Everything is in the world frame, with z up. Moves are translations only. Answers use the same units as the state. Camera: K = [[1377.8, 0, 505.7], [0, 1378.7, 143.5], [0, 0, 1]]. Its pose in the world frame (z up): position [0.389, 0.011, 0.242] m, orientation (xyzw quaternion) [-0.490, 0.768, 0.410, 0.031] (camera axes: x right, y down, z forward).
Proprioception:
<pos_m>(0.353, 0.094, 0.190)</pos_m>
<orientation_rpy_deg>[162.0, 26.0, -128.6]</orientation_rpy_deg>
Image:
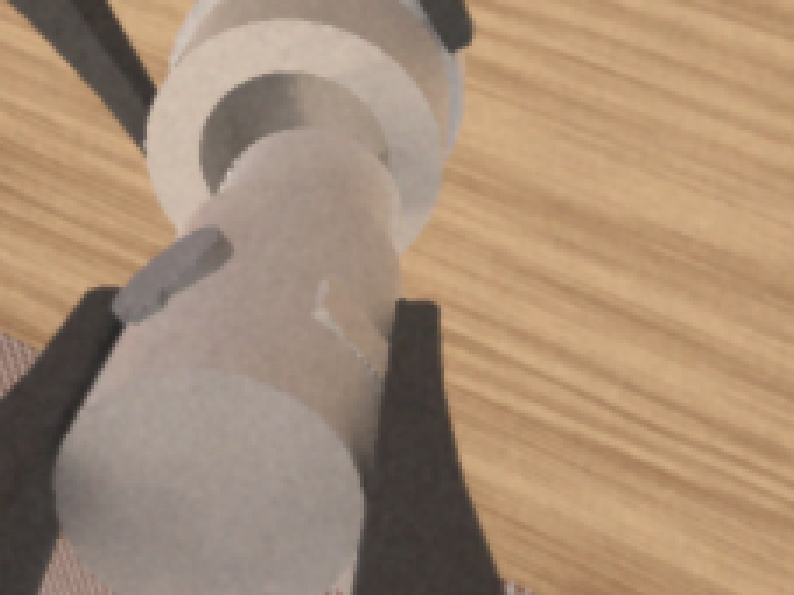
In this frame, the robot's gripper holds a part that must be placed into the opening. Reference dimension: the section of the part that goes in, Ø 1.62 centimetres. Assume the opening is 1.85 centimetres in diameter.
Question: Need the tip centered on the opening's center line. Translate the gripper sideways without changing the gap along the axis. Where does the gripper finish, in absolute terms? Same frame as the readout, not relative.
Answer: (0.354, 0.097, 0.192)
